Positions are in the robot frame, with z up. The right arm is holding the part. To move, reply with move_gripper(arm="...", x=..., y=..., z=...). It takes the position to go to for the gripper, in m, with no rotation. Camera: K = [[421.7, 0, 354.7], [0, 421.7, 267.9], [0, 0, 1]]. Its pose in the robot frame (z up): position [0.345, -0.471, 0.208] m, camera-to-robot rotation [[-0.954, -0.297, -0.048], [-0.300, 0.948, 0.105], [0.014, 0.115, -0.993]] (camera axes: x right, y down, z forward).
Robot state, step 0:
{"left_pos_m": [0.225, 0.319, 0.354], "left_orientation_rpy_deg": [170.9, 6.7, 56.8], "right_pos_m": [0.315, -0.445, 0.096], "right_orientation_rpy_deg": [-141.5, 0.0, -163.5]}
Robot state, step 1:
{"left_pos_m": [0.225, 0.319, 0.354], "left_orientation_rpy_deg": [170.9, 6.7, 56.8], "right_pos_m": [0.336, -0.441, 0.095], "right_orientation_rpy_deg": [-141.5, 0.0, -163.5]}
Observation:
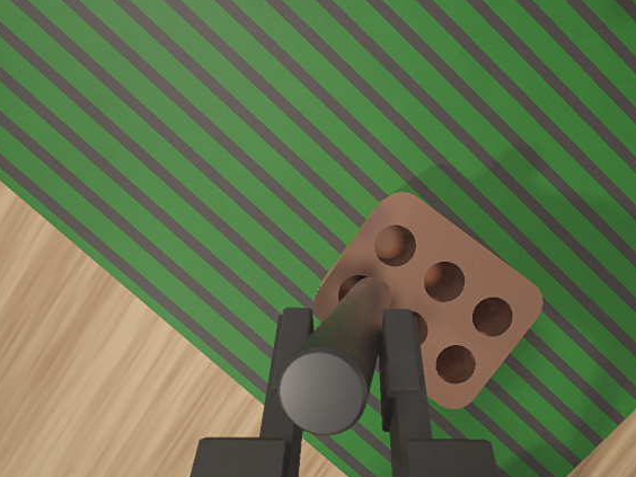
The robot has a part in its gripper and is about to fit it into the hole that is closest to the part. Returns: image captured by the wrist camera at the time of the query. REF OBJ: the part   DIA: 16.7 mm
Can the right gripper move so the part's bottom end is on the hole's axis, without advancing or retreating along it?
move_gripper(arm="right", x=0.341, y=-0.440, z=0.095)
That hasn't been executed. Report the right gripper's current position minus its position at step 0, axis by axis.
[0.021, 0.004, -0.001]
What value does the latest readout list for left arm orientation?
[170.9, 6.7, 56.8]
